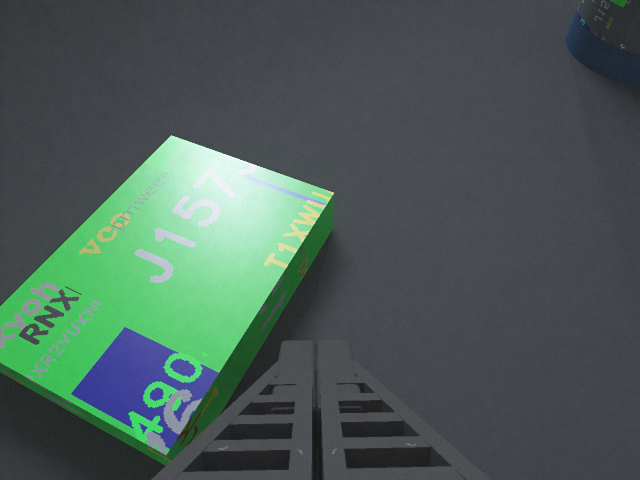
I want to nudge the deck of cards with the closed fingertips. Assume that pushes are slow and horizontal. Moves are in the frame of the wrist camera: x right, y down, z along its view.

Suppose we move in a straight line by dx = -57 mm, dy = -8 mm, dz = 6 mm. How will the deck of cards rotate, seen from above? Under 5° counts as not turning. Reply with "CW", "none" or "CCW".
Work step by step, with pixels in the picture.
The push goes from (316, 369) to (122, 336).
In the picture, it goes mostly left.
The center of mass is at (176, 276). Projected to the push's height, it's at (177, 280).
The push's line passes below the center of mass.
Pushing left, below the center of mass, turns it clockwise.
Answer: CW

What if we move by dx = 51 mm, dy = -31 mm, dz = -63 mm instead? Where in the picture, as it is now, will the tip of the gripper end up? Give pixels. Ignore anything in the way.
(635, 275)

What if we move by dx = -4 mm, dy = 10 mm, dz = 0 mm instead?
(302, 403)
